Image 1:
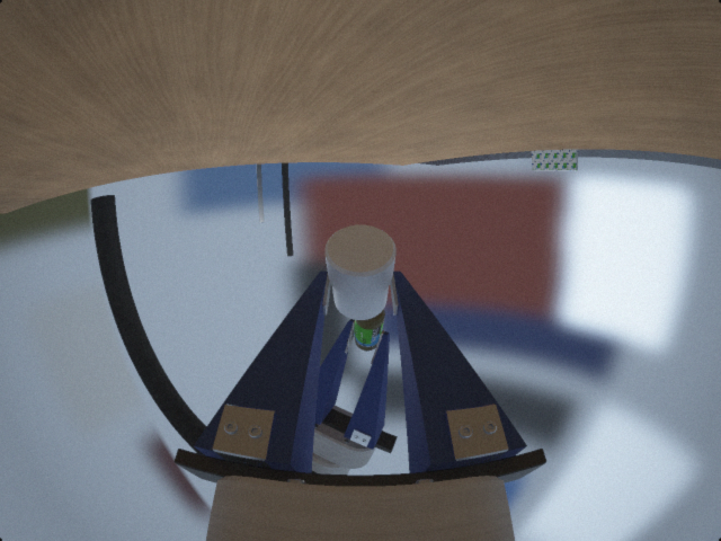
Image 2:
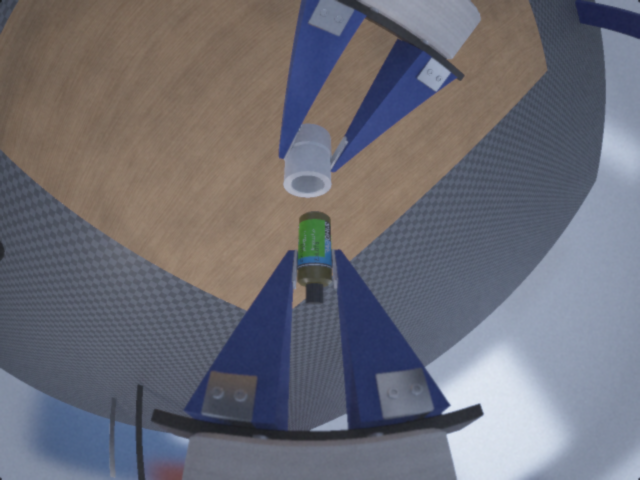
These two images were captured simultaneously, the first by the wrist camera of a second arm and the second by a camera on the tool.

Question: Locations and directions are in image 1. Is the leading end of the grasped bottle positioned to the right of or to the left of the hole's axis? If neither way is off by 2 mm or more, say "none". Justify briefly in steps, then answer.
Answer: Leading end at (370, 311), hole at (360, 297)
Gap along the axis ≈ 23.1 mm
Pushed straight in, it lands at (371, 293)
Its miss has a component of 10.5 px to the right
Scale that way ≈ 1.53 px/mm
Offset = 10.5 / 1.53 = 6.9 mm
Answer: right
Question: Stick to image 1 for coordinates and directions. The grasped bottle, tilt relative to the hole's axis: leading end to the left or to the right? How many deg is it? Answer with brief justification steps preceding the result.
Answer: Leading end at (370, 311)
50 mm back along its center line: (367, 341)
If it were straight, that would be at (368, 340)
The difference has a component of 1.3 px to the left
At about 1.14 px/mm, that's 1.3 / 1.14 = 1.1 mm
Its rear end leans asin(1.1 / 50) = 1° that way, so its leading end points to the right
Answer: 1 degree right
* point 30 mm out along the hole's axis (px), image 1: (360, 319)
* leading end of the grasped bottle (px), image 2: (314, 217)
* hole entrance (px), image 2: (307, 185)
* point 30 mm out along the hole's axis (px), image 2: (307, 222)
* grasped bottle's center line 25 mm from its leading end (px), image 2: (314, 250)
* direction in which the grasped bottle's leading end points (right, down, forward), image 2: [0.00, -0.93, 0.37]
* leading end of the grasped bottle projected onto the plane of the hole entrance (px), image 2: (314, 189)
